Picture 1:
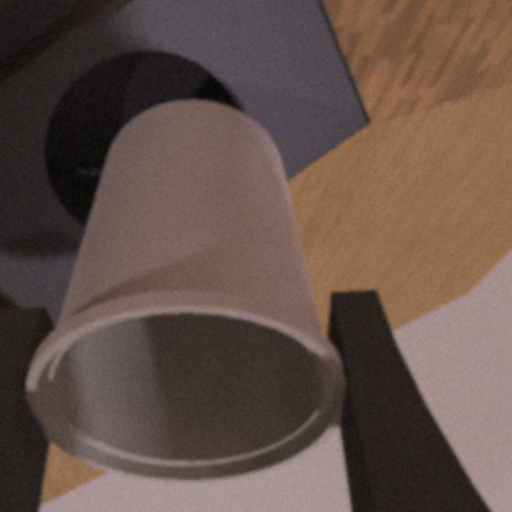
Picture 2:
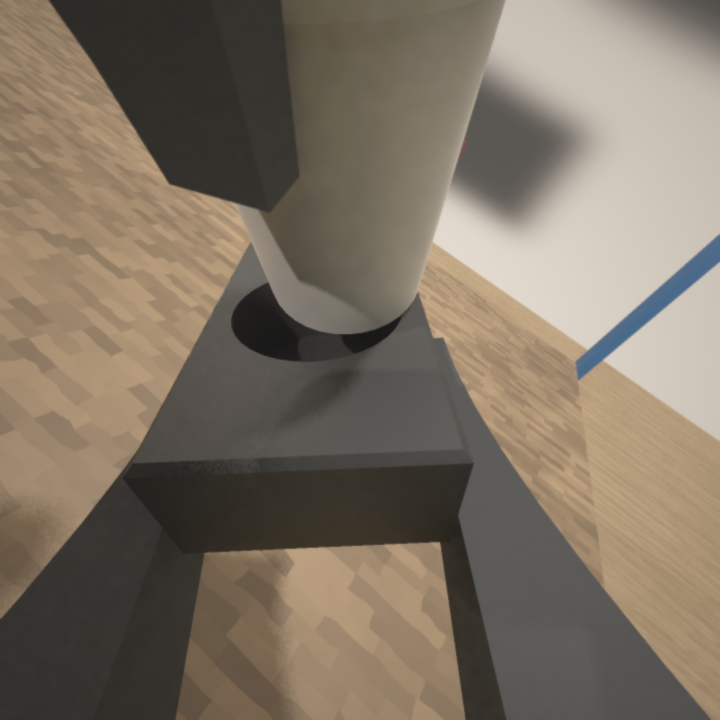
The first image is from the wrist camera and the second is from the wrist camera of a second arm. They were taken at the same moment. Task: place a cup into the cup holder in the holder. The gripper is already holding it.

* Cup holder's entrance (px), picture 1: (148, 155)
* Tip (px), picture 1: (195, 180)
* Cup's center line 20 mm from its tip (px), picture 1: (193, 268)
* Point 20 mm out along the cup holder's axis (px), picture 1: (183, 214)
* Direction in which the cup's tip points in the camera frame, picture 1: [-0.04, -0.76, 0.65]
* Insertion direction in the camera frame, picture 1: [-0.35, -0.59, 0.73]
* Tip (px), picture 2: (345, 272)
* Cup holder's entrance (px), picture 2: (317, 307)
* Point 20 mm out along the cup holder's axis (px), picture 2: (304, 195)
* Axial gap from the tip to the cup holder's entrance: 5.1 mm
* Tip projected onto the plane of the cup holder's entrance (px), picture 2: (347, 296)
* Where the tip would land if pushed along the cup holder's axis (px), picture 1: (186, 167)

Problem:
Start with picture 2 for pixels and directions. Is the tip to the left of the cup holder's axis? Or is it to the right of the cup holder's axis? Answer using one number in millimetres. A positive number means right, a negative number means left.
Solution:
5.8

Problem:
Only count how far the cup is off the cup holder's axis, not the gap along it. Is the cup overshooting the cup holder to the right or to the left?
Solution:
right

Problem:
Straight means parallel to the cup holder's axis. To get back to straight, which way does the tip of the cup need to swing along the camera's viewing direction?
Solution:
Toward the camera

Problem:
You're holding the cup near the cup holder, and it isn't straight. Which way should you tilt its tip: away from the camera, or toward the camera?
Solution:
toward

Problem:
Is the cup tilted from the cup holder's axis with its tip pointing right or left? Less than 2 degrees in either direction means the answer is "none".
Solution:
none

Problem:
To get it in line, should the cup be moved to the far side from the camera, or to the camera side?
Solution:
To the camera side, 3.5 mm.

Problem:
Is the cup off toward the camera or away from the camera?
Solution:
away from the camera

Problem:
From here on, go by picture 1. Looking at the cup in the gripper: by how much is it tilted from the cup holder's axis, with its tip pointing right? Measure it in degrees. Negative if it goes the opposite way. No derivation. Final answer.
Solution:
18

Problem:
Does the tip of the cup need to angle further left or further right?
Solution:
Further left
